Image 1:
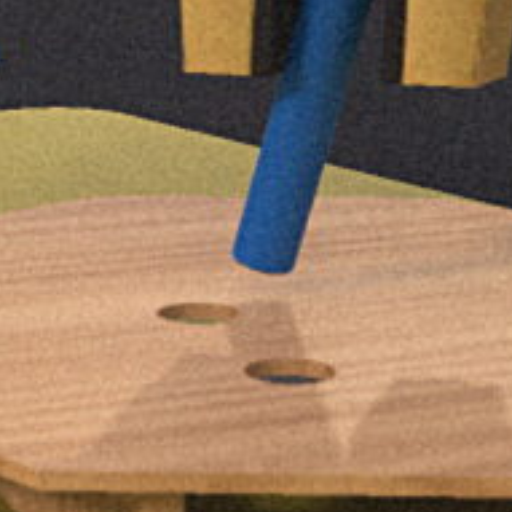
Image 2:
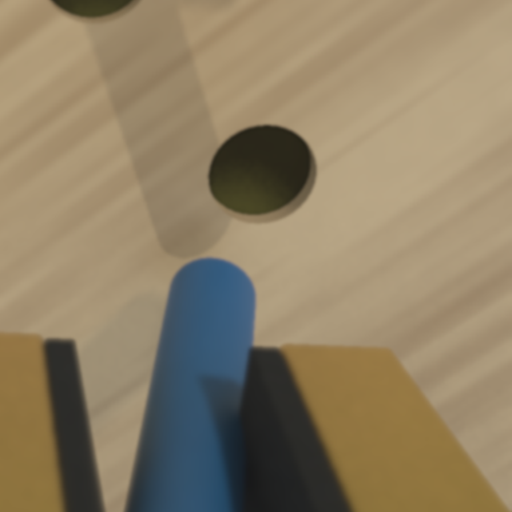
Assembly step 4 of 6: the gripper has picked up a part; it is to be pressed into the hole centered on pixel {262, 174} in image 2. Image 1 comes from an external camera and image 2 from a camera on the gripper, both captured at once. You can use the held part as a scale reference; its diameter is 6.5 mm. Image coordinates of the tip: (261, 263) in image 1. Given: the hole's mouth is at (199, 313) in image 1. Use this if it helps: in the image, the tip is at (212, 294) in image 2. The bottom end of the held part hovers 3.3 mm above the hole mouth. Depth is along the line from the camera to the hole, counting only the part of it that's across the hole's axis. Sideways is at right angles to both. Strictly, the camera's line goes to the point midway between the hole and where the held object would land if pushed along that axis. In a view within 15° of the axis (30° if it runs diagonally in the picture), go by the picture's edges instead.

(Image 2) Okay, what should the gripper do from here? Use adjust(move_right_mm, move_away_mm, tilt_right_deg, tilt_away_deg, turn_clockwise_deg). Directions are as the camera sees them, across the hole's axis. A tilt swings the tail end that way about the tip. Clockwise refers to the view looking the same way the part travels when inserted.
adjust(7.6, -5.7, 13, 7, 0)
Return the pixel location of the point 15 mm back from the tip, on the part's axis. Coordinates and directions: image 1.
(302, 122)
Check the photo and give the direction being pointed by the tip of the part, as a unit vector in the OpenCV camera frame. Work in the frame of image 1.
[-0.23, 0.89, 0.40]
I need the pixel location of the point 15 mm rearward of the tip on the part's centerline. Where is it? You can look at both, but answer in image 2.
(199, 392)
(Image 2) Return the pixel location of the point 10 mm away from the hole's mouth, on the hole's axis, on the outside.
(296, 228)
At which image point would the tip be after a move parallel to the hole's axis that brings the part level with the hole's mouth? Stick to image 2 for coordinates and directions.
(204, 274)
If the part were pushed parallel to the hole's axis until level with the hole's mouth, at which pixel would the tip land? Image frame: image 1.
(260, 295)
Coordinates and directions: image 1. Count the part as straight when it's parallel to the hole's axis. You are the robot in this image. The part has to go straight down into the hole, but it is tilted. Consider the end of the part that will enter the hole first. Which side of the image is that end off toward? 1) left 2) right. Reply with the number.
1
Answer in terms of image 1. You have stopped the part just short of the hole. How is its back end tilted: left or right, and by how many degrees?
Right, 14°
